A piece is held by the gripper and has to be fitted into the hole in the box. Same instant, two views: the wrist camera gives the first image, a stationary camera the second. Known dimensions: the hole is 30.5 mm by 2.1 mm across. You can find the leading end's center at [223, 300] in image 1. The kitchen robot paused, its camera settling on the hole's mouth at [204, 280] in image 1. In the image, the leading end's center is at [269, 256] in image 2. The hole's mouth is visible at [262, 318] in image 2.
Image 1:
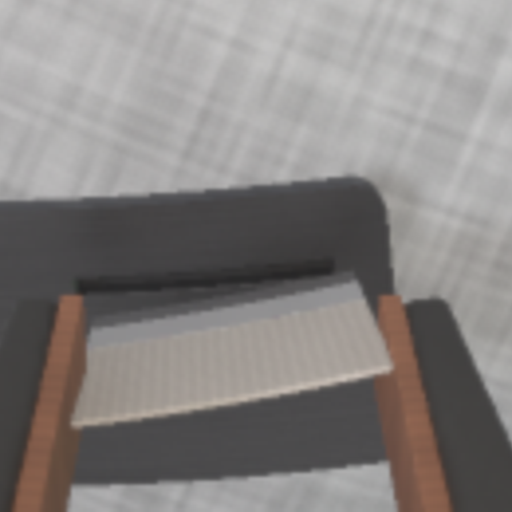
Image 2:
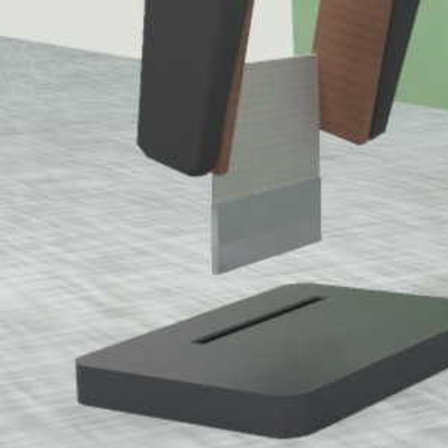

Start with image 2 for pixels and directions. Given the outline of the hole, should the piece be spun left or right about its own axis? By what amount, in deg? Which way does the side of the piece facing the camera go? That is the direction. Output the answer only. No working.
left, 6°

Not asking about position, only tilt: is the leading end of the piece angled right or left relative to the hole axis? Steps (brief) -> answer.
Leading end at [269, 256]
20 mm back along its center line: [267, 120]
If it were straight, that would be at [263, 120]
The difference has a component of 4.4 px right
At about 6.92 px/mm, that's 4.4 / 6.92 = 0.6 mm
Its tail end leans asin(0.6 / 20) = 2° that way, so its leading end points left
Answer: left

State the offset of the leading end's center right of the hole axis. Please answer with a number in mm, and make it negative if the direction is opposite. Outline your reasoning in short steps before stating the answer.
Leading end at [269, 256], hole at [262, 318]
Gap along the axis ≈ 8.7 mm
Pushed straight in, it lands at [271, 315]
Its miss has a component of 9.4 px right
Scale that way ≈ 6.87 px/mm
Offset = 9.4 / 6.87 = 1.4 mm
Answer: 1.4

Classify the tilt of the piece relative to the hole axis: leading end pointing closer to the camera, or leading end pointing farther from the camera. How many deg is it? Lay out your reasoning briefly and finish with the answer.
Leading end at [269, 256]
20 mm back along its center line: [267, 120]
If it were straight, that would be at [263, 120]
The difference has a component of 0.3 px farther from the camera
At about 0.86 px/mm, that's 0.3 / 0.86 = 0.3 mm
Its tail end leans asin(0.3 / 20) = 1° that way, so its leading end points closer to the camera
Answer: closer, 1°

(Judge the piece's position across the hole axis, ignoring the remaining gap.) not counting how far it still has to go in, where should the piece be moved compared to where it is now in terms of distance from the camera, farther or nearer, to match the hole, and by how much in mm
nearer, 1.9 mm

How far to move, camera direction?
1.9 mm toward the camera.

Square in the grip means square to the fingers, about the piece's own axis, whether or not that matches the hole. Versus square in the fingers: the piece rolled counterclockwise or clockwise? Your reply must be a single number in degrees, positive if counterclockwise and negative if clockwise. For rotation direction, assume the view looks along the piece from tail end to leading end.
11
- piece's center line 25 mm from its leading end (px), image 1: [232, 384]
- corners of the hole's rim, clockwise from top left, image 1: [75, 279], [332, 260], [333, 275], [77, 295]
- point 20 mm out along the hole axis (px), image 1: [200, 336]
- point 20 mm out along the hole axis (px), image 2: [256, 182]
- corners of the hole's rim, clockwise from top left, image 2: [191, 342], [316, 295], [327, 297], [202, 343]
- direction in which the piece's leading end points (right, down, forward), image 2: [0.01, 1.00, 0.09]
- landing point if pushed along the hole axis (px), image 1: [224, 278]

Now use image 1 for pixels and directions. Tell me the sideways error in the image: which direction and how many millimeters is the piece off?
Right, 2.3 mm
